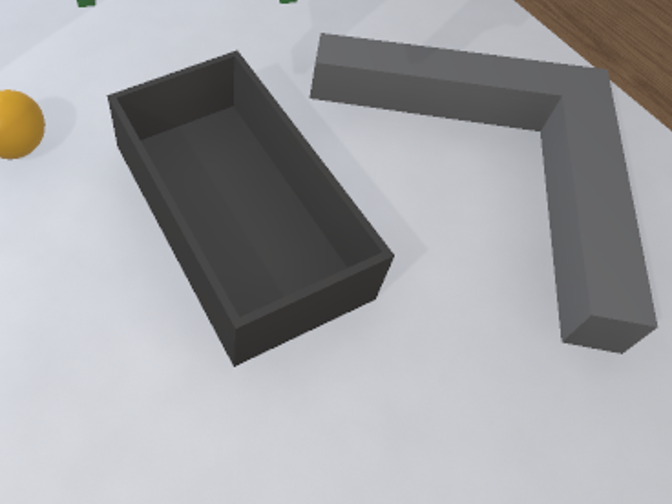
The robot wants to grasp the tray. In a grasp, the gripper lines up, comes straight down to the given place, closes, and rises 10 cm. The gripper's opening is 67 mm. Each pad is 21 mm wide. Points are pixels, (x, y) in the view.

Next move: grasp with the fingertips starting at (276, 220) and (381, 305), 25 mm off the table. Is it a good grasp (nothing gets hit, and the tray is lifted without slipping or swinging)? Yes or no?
Yes
